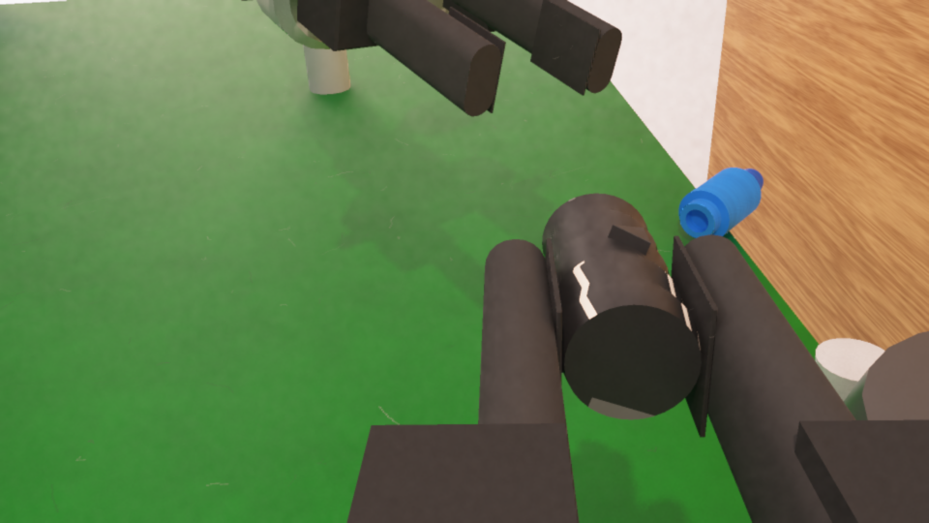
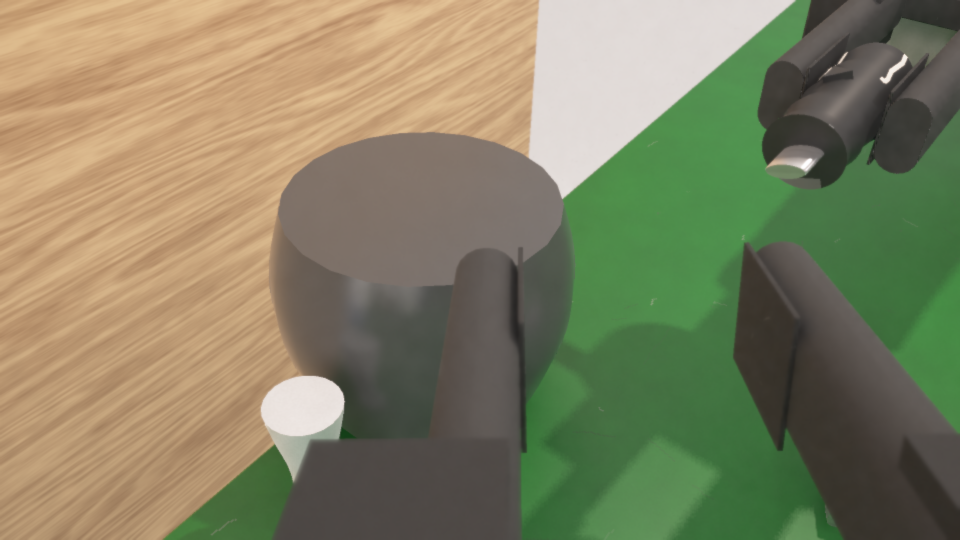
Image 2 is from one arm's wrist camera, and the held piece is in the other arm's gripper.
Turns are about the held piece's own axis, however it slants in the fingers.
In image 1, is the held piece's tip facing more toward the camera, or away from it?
away

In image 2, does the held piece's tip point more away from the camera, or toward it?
toward

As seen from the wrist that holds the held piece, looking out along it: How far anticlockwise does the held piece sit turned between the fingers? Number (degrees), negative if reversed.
-20
